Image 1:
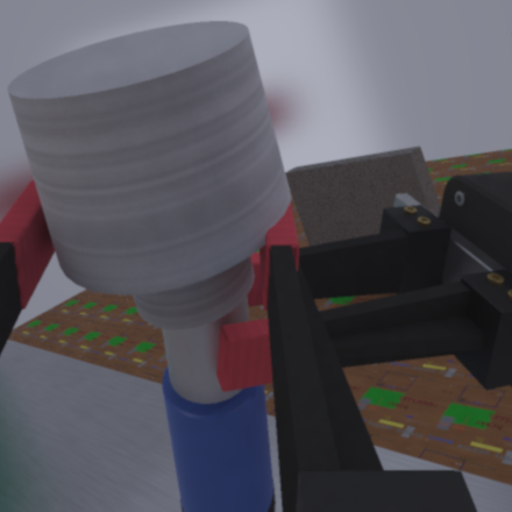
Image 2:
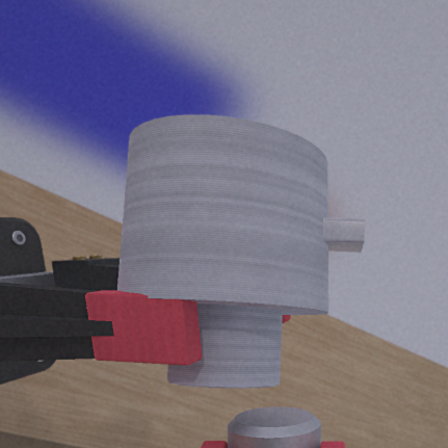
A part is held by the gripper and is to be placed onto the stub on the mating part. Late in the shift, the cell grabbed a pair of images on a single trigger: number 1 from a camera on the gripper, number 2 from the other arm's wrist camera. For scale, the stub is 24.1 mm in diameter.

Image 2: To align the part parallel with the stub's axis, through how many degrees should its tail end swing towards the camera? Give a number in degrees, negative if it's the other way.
6
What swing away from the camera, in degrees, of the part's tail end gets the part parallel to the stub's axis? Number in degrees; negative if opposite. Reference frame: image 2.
-6
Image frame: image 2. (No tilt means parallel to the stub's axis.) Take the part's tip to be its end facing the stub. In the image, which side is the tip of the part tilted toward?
Left
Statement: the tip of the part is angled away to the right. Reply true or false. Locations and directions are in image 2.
false
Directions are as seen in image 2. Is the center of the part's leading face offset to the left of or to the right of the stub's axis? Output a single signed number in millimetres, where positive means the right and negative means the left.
-13
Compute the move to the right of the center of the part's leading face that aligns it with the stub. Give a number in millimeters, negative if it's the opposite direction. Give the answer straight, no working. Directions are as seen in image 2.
13
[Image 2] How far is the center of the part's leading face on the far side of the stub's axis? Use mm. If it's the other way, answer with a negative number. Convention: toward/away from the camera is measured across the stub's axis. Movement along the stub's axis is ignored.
6
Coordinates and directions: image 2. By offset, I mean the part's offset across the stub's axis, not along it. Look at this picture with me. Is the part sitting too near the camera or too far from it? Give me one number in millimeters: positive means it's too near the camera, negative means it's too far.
-6 mm
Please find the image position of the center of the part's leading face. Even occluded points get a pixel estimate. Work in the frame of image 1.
(195, 286)
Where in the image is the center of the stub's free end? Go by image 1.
(200, 278)
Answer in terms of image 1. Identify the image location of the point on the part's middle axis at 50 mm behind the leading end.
(141, 91)
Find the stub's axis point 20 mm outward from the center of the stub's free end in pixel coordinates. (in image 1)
(192, 212)
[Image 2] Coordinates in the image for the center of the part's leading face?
(224, 382)
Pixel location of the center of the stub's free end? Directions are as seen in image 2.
(274, 416)
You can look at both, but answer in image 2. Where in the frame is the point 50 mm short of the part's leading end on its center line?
(231, 190)
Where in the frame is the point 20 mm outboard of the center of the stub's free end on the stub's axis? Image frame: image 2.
(273, 339)
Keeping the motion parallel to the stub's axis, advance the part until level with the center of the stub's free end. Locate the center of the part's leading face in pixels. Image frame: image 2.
(225, 412)
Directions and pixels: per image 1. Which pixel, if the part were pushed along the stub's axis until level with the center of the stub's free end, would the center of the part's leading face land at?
(199, 314)
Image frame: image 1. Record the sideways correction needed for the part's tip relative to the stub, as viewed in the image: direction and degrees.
Left, 7°
